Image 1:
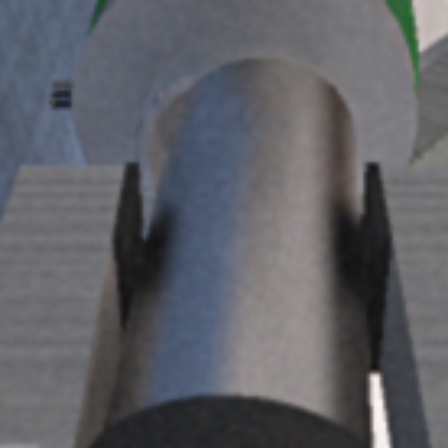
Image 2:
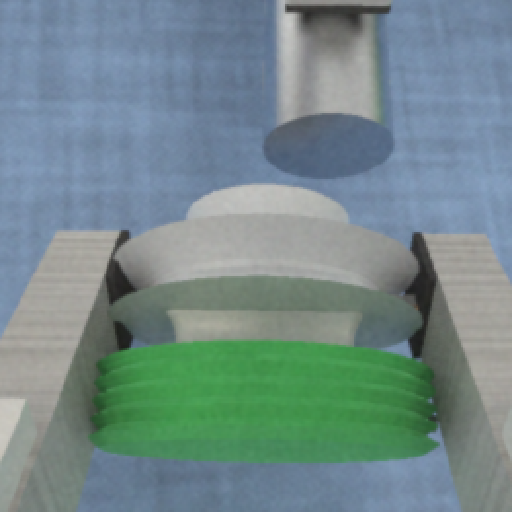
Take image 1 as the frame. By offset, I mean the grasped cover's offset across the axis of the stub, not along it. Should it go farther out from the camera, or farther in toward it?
Farther in toward the camera, 11.8 mm.
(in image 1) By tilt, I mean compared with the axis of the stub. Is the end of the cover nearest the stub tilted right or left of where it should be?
left
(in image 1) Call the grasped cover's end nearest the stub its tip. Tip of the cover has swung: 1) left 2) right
1
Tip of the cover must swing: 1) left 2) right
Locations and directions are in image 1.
2
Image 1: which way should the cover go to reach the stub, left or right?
right
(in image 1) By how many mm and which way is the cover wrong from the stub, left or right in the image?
3.6 mm left
